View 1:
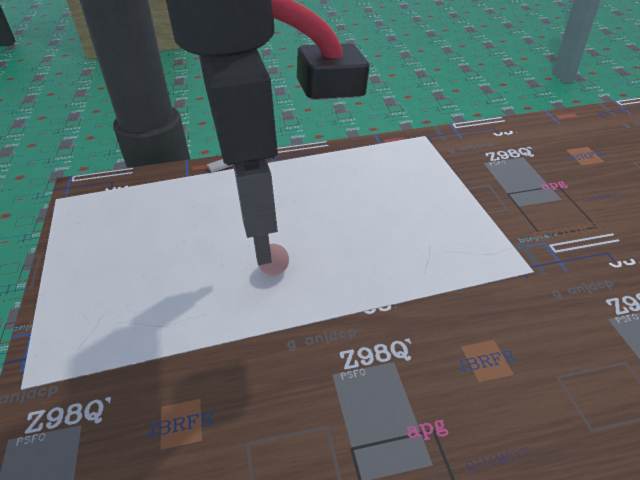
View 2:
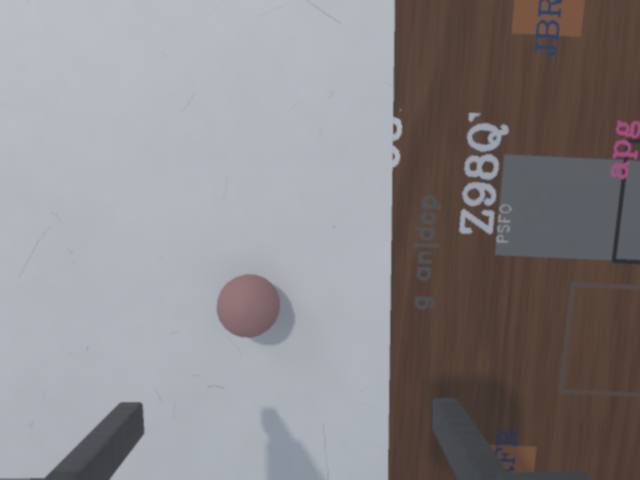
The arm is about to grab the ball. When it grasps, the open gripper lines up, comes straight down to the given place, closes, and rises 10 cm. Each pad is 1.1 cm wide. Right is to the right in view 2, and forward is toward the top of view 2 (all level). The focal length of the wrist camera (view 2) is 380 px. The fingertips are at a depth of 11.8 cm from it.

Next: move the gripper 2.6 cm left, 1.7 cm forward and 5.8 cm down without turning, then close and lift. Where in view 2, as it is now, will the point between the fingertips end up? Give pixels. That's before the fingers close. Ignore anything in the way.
(241, 309)

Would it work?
No
